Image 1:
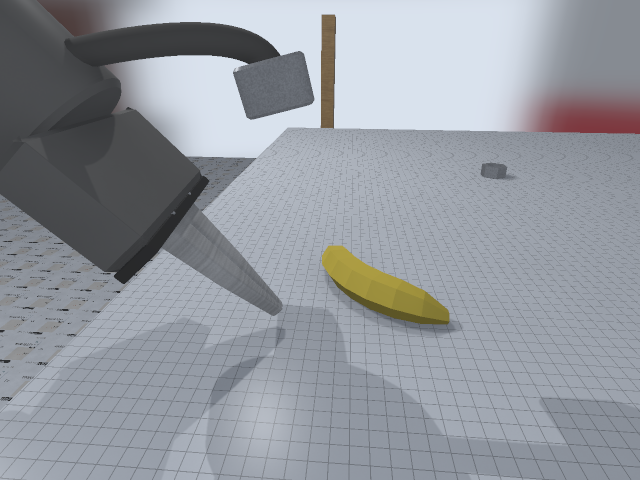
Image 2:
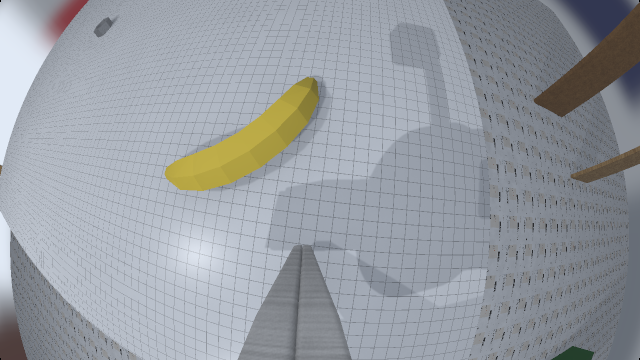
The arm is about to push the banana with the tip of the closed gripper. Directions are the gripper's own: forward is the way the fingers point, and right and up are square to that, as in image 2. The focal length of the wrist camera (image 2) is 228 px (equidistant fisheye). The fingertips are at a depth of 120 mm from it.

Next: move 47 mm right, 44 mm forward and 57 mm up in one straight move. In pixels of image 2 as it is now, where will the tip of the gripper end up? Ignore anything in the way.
[381, 124]

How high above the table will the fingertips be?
17 mm

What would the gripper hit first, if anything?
Nothing
